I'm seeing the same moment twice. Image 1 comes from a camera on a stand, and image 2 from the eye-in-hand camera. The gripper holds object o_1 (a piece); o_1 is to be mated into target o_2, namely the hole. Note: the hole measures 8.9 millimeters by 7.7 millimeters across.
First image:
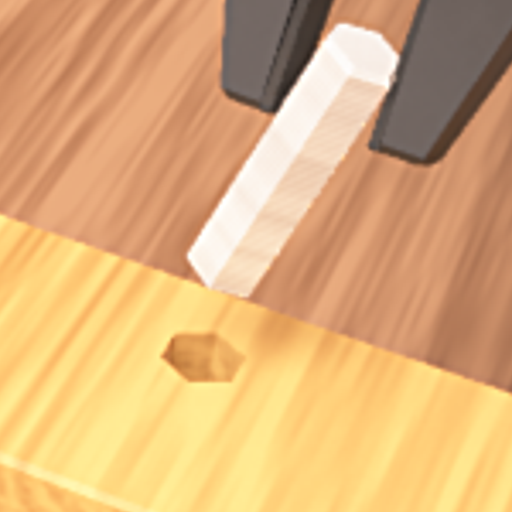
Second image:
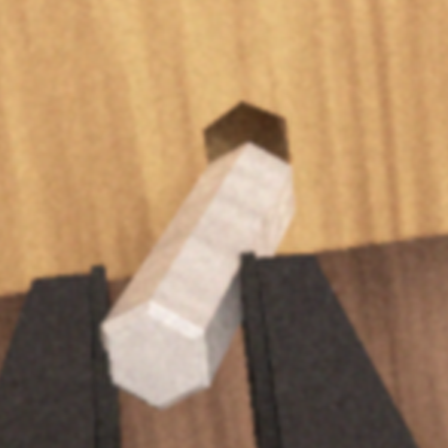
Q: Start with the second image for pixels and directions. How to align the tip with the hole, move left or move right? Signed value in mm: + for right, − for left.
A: 0.3
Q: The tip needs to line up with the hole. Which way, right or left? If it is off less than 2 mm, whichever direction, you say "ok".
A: ok
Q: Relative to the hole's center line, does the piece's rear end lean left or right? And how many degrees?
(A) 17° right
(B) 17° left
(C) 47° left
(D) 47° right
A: B
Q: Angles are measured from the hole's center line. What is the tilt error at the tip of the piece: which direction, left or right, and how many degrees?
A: Right, 17°
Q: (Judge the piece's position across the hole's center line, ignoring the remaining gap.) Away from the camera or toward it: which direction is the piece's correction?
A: Away from the camera.
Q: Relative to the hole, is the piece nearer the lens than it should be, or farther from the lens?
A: Nearer
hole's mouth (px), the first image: (203, 357)
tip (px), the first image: (222, 270)
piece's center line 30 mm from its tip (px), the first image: (363, 56)
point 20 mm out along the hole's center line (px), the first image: (234, 200)
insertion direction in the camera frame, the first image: [-0.07, 0.82, 0.56]
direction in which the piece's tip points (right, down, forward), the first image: [-0.33, 0.69, 0.64]
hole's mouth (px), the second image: (247, 146)
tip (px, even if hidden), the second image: (253, 185)
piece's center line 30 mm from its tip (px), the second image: (155, 354)
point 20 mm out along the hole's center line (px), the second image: (267, 231)
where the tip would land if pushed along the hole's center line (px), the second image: (242, 138)
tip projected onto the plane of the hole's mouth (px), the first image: (203, 363)
